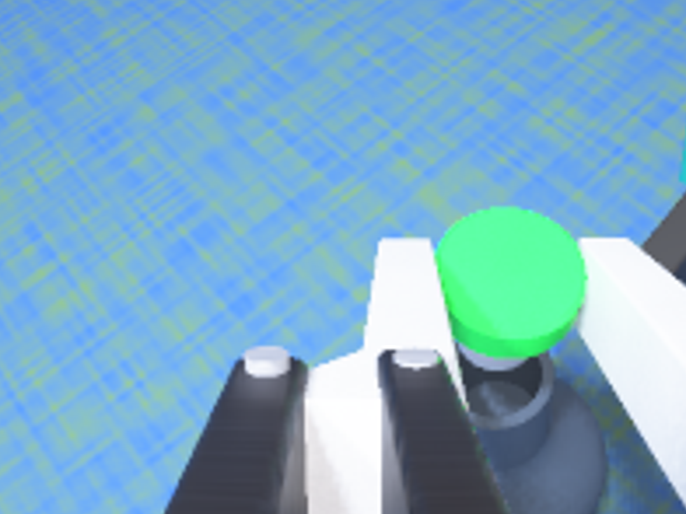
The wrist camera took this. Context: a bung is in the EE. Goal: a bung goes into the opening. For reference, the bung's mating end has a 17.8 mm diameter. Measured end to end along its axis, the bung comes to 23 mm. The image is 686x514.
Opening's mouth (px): [495, 374]
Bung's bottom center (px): [496, 335]
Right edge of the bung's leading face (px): [535, 335]
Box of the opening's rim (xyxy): [447, 333, 542, 417]
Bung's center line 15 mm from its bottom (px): [505, 293]
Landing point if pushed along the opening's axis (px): [497, 369]
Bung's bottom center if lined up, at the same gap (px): [493, 340]
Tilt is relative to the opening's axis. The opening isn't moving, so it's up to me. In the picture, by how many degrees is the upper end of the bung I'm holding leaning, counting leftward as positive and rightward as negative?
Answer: -7°
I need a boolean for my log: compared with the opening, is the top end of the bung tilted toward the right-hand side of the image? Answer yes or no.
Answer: yes
